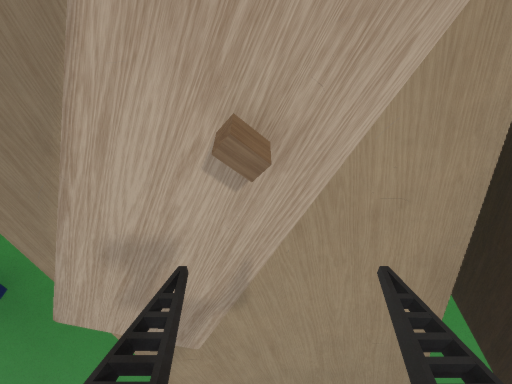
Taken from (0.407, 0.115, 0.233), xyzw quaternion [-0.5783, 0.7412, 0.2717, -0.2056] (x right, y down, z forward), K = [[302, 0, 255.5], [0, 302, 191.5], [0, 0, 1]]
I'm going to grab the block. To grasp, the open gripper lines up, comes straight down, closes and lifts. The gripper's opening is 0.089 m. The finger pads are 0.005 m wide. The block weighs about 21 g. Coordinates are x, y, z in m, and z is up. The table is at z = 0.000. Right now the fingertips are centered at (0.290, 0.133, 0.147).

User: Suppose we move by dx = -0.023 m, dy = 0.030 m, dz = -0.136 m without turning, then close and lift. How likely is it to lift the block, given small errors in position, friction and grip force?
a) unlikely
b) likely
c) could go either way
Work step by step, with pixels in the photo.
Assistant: Open fingertips: (194, 159) and (295, 159)
Their height above the table: 0.011 m
Way in: clear.
The fingers overlap it by 0.024 m from their tips.
They meet a corner or a slope.
That's too steep for friction to hold.
Answer: a

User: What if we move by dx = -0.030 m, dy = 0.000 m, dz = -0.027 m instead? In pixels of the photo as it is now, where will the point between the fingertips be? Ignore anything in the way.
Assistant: (289, 260)

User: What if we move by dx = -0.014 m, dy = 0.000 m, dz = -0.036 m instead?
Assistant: (283, 233)

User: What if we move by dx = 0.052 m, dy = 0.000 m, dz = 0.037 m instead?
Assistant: (253, 270)

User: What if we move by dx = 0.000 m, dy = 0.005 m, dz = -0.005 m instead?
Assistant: (271, 262)
